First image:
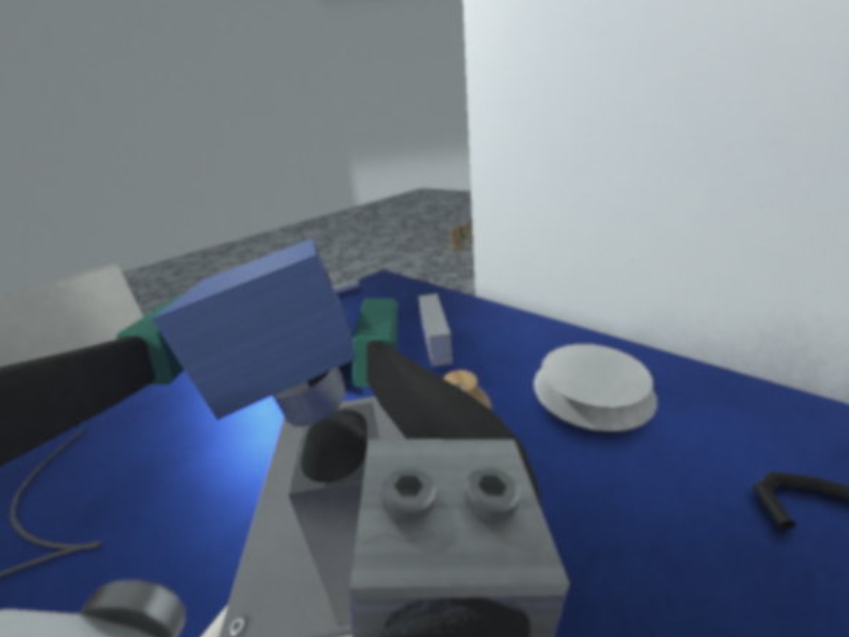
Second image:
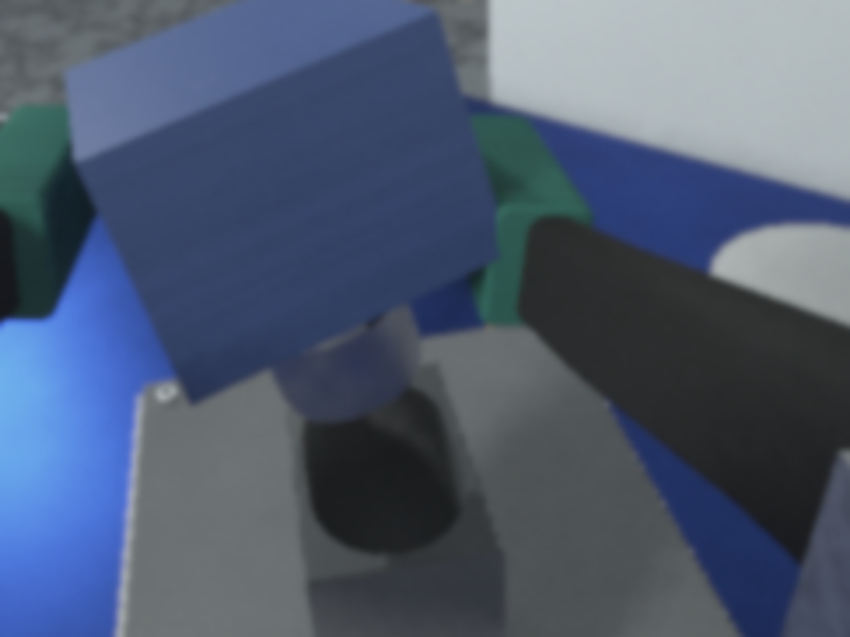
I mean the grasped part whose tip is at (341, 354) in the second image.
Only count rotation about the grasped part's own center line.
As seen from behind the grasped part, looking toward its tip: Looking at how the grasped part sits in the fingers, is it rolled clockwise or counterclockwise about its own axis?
Counterclockwise
